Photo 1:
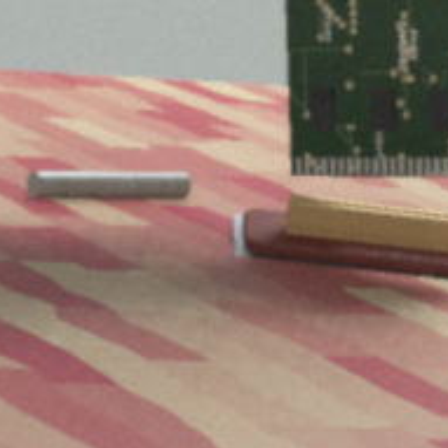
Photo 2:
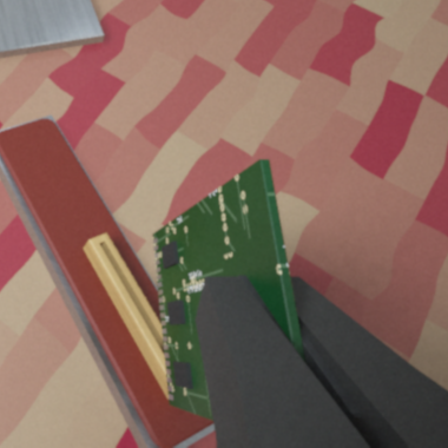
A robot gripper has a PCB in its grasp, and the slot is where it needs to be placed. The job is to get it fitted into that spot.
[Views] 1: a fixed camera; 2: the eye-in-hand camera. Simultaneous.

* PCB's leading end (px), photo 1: (386, 176)
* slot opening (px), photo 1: (401, 211)
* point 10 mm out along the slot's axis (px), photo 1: (408, 167)
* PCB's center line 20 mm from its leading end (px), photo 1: (384, 83)
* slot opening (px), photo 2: (141, 309)
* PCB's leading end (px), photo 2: (163, 315)
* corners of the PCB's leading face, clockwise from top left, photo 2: (152, 235), (158, 235), (175, 403), (168, 403)
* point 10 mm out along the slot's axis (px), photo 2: (154, 298)
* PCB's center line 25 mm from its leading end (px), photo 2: (196, 309)
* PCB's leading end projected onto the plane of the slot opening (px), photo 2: (152, 322)
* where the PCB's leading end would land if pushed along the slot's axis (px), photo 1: (381, 210)
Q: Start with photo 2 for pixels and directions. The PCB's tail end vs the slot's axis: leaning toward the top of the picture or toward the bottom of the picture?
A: down
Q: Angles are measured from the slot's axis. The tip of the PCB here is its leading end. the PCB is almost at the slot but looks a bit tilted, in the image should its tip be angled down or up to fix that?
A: its tip should be angled down.
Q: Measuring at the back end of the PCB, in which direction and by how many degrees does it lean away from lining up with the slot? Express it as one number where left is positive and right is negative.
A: +7°
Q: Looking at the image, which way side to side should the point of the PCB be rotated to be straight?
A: Left
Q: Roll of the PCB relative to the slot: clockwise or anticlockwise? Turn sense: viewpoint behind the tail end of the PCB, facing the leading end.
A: clockwise
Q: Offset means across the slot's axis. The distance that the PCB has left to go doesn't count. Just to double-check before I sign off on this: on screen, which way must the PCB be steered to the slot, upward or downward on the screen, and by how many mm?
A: Upward, 3.7 mm
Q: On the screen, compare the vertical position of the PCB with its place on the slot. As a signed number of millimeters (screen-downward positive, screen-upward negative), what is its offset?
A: +3.7 mm
